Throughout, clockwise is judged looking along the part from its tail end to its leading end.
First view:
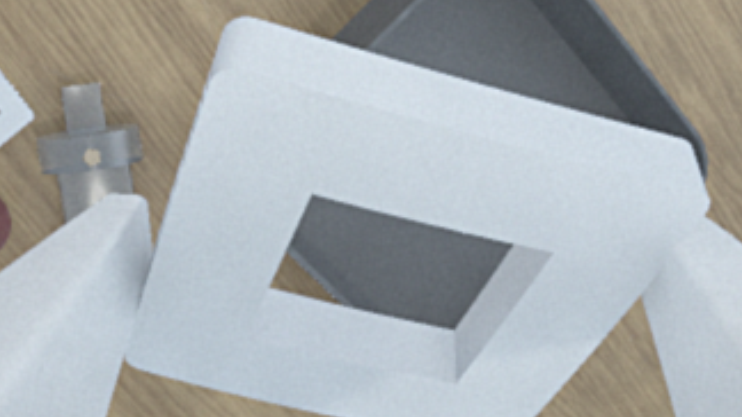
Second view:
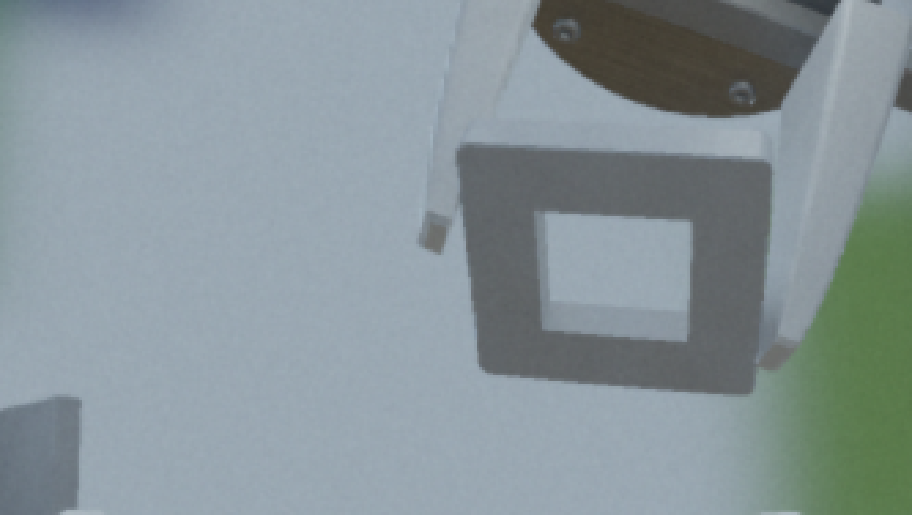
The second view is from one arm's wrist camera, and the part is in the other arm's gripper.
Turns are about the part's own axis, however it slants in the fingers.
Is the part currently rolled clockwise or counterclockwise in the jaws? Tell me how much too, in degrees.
20 deg clockwise
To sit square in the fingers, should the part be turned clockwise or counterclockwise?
counterclockwise
